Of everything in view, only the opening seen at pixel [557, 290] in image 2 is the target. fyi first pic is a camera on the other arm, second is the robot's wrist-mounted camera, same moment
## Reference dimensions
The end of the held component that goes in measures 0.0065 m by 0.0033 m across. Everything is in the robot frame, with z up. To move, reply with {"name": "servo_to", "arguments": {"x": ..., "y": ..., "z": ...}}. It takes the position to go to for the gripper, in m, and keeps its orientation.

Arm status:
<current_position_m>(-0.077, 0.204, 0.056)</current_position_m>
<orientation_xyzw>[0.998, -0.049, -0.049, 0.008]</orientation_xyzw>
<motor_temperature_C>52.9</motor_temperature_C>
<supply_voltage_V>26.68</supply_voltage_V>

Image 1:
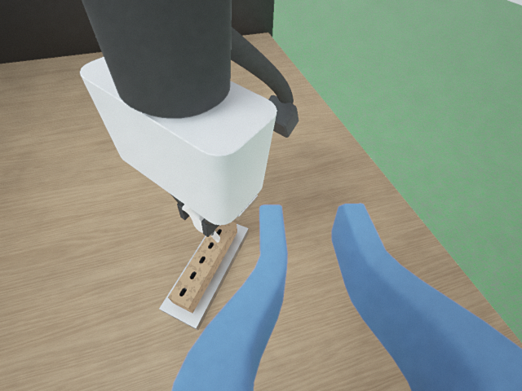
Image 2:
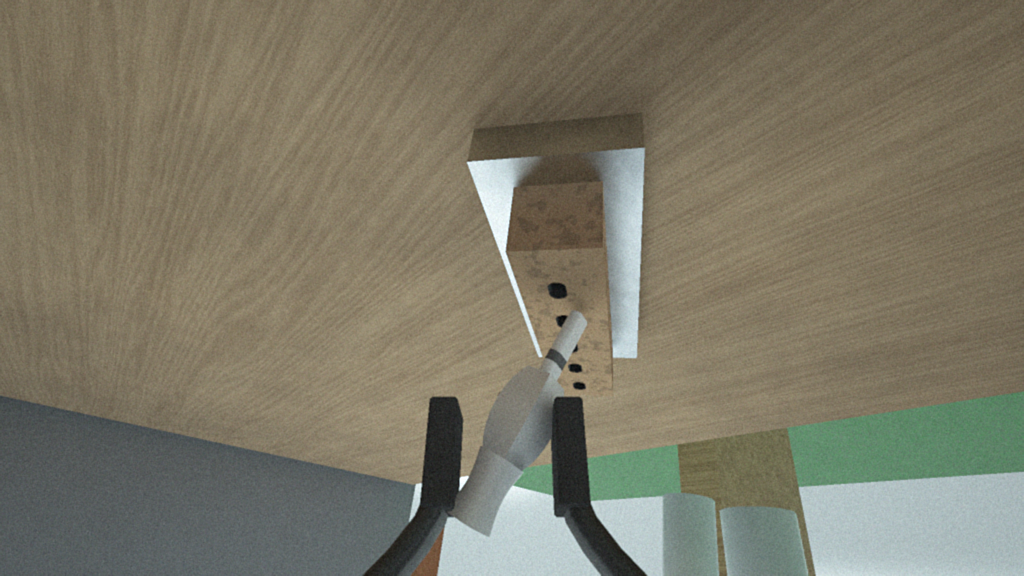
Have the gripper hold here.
{"name": "servo_to", "arguments": {"x": -0.077, "y": 0.204, "z": 0.056}}
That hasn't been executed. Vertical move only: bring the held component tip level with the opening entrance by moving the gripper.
{"name": "servo_to", "arguments": {"x": -0.077, "y": 0.204, "z": 0.053}}
